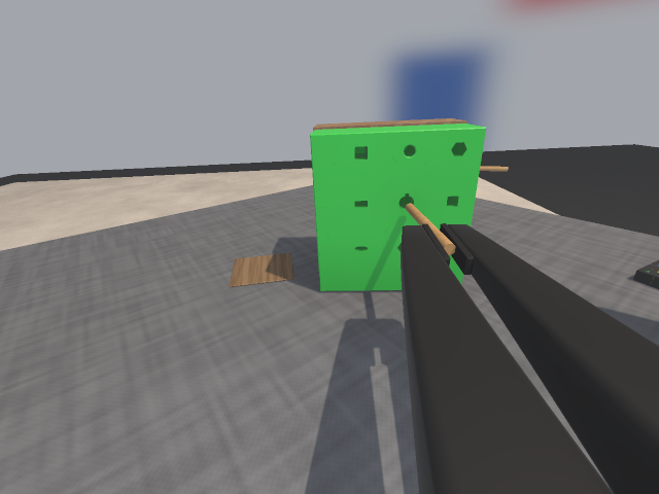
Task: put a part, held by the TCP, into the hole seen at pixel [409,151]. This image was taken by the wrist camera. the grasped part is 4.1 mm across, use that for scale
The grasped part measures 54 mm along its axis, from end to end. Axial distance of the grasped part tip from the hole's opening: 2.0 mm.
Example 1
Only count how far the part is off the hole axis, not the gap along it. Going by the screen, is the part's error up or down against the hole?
The error is down on the screen.
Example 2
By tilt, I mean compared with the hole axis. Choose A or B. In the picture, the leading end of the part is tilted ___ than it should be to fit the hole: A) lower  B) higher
A
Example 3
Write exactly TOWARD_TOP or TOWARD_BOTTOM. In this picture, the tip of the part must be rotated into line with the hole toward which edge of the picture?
TOWARD_TOP
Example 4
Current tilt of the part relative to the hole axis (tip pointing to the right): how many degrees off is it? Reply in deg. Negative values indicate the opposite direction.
-3
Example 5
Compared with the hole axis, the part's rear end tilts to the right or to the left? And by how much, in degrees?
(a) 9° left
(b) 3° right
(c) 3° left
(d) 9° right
b
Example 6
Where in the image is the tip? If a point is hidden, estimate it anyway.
[409, 207]
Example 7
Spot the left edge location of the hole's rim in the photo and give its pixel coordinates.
[404, 151]
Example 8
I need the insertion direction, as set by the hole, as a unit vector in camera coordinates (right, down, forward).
[0.05, -0.42, 0.91]
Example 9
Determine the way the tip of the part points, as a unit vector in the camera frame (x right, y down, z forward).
[-0.01, -0.37, 0.93]
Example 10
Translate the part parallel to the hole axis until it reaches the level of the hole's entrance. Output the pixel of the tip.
[408, 206]
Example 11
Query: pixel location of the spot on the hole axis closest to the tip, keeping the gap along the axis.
[410, 151]
